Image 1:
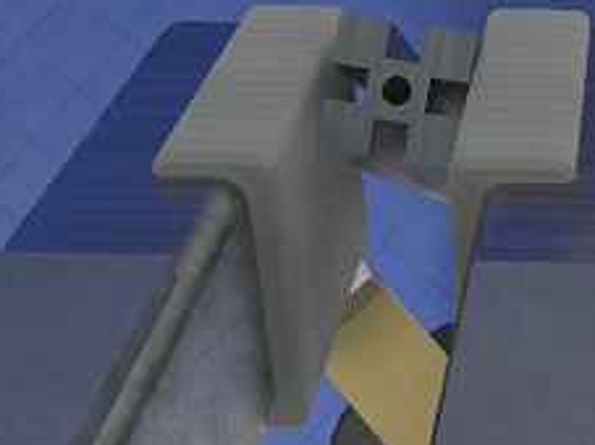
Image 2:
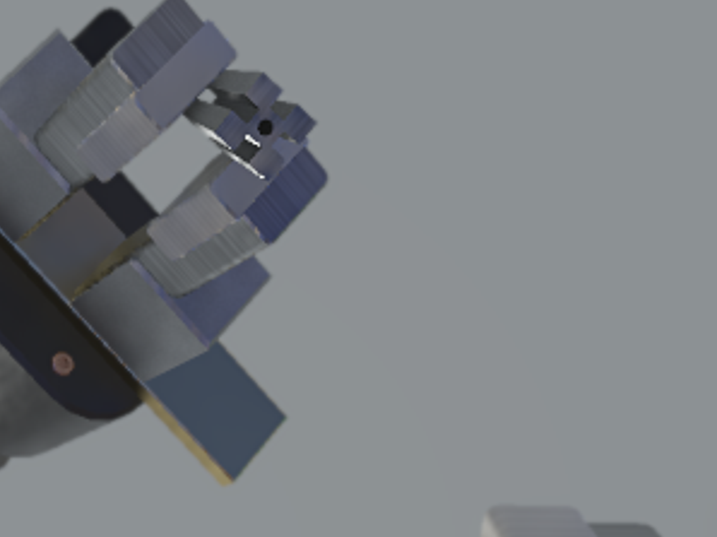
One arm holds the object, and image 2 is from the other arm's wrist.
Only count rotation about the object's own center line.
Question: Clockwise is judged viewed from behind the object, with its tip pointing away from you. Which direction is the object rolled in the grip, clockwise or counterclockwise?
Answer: clockwise
